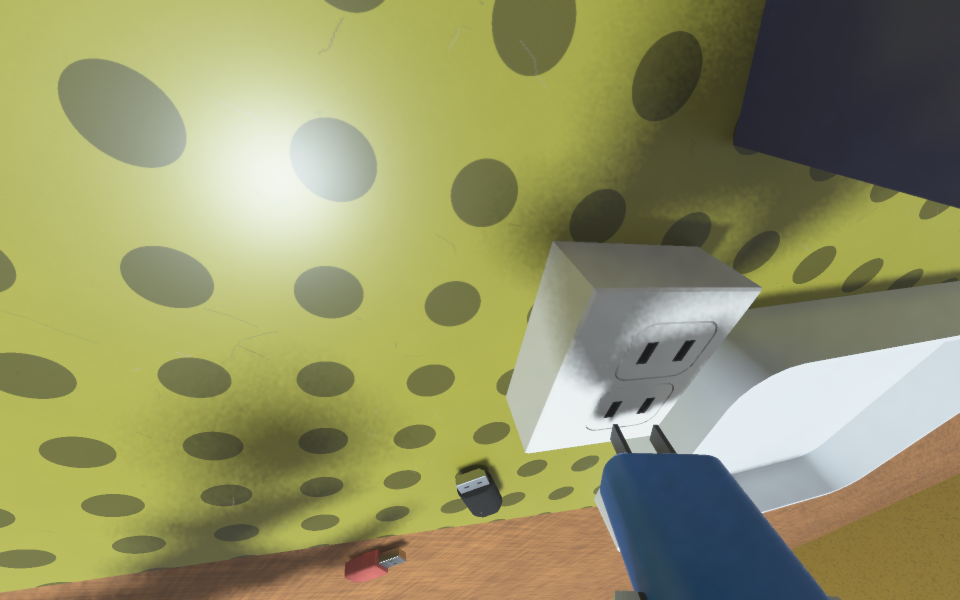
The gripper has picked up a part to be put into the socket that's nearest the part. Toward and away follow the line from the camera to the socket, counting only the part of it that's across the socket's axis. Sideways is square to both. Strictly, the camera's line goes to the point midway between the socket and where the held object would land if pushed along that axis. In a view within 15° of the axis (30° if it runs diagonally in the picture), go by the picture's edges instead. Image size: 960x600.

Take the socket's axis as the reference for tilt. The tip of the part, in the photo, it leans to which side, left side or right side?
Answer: right

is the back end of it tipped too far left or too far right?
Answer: left

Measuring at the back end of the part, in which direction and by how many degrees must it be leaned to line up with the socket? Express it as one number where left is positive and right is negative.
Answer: -3°

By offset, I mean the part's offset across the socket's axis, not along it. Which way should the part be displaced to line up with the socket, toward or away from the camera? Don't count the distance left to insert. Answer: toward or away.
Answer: toward

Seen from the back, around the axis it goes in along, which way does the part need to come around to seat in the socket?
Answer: Clockwise

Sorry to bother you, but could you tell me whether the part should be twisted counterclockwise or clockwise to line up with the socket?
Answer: Clockwise

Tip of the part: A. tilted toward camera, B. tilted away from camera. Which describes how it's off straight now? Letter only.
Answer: B

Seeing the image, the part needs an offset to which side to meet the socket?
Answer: The right

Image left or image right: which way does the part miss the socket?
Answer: Image left

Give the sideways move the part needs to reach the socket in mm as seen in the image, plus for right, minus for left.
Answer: +3.2 mm
